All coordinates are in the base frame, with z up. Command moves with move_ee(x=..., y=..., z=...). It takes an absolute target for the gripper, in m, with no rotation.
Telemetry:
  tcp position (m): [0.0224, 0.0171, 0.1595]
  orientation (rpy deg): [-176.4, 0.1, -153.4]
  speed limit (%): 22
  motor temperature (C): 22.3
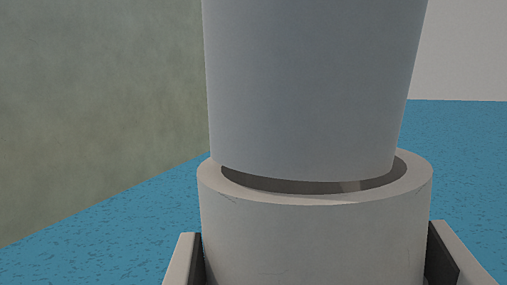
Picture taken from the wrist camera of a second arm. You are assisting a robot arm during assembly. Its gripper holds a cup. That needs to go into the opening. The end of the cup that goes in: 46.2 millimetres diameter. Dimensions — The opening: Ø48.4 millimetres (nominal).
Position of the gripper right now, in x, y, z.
[0.0224, 0.0171, 0.1595]
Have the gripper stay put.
move_ee(x=0.0224, y=0.0171, z=0.1595)
